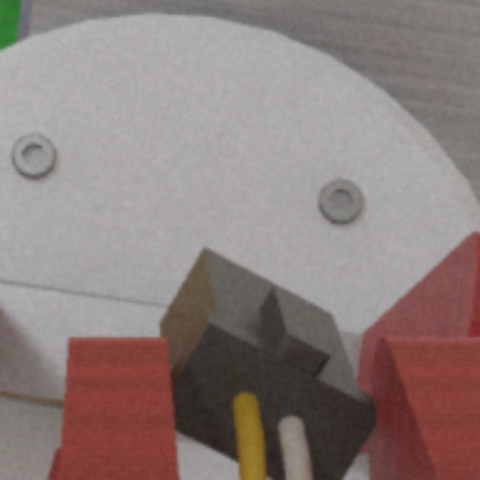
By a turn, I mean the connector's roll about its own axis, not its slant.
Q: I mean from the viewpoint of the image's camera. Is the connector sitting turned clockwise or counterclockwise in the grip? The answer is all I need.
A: Clockwise
